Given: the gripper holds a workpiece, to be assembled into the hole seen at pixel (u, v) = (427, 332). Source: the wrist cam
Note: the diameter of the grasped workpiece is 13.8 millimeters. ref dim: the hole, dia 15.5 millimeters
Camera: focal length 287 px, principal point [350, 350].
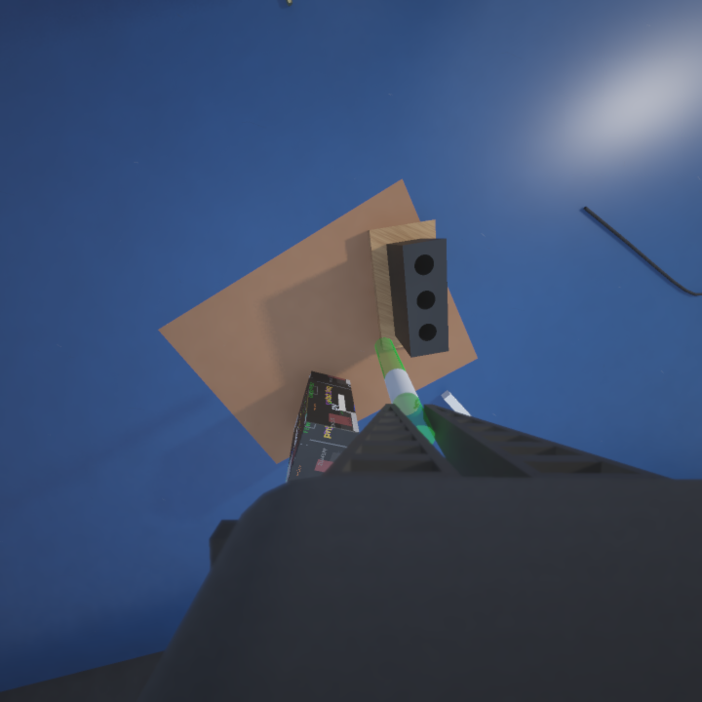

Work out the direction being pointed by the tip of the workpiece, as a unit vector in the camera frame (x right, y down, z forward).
[-0.04, -0.40, 0.91]

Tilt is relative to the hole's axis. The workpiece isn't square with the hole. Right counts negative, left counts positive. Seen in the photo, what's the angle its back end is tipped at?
2.4°

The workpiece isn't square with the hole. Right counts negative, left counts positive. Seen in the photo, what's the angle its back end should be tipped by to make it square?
-2.4°

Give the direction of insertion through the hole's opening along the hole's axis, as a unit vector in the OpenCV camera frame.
[-0.09, -0.36, 0.93]

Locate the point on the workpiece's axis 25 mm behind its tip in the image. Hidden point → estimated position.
[389, 360]

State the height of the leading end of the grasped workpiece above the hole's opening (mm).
25.5

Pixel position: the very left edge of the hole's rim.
[418, 332]

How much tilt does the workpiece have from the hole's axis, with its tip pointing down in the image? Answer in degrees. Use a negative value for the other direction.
-2.5

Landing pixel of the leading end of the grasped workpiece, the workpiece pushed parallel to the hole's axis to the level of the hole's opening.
[377, 335]

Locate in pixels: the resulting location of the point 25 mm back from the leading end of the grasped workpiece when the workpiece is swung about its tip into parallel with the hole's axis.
[390, 358]

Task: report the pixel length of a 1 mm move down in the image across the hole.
1.1

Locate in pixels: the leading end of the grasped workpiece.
[383, 345]

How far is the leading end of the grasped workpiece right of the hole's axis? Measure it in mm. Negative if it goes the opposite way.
-42.4

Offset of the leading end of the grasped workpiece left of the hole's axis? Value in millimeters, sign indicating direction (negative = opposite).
42.4
